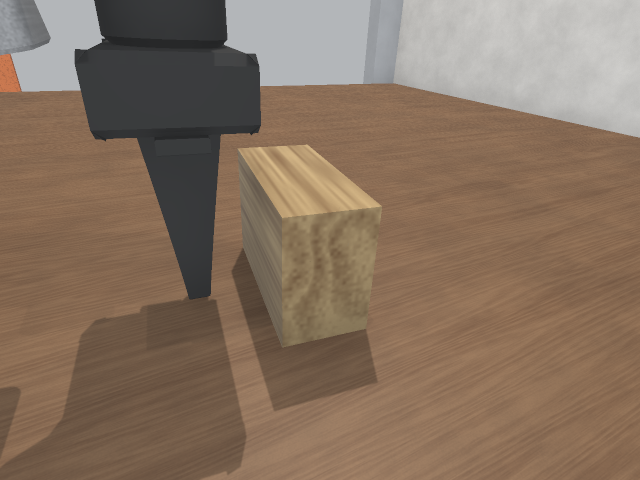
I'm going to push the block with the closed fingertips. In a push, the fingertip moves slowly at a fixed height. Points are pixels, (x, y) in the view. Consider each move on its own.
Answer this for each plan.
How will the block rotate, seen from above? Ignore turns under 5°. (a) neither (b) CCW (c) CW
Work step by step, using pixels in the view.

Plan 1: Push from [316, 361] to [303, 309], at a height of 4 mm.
Center of mass: [296, 231]
Looking along the push, its line passes 1 mm left of the center of mass.
That leaves almost no lever to turn it.
Answer: a

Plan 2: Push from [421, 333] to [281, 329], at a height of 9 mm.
Center of mass: [296, 231]
Looking along the push, its line passes 53 mm left of the center of mass.
Pushing on the left turns it clockwise.
Answer: c

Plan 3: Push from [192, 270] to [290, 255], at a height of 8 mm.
Center of mass: [296, 231]
Looking along the push, its line passes 19 mm left of the center of mass.
Pushing on the left turns it clockwise.
Answer: c
